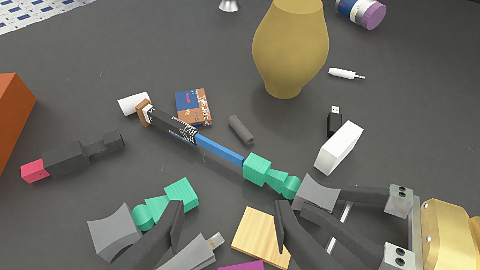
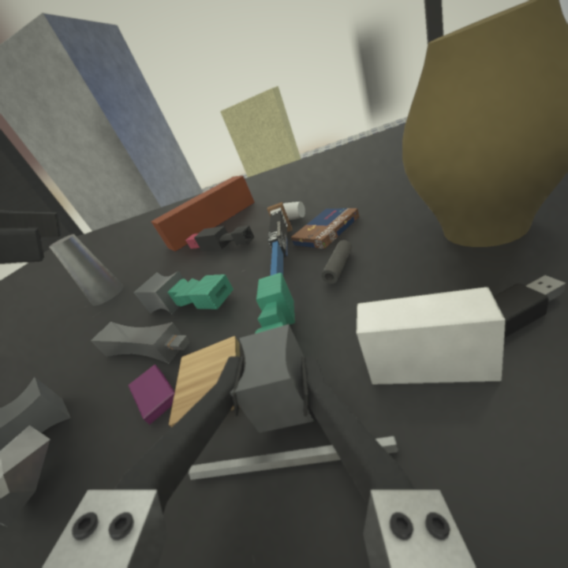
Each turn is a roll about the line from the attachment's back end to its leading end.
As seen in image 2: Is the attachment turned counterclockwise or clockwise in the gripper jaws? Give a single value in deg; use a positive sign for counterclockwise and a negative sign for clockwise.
20

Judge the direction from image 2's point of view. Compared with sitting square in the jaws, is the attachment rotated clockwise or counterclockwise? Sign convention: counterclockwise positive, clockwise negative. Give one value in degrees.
20

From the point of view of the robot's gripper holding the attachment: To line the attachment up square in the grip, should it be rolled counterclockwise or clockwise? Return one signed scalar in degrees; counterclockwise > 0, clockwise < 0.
-20

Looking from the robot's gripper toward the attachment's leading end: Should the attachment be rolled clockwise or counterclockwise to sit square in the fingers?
Clockwise
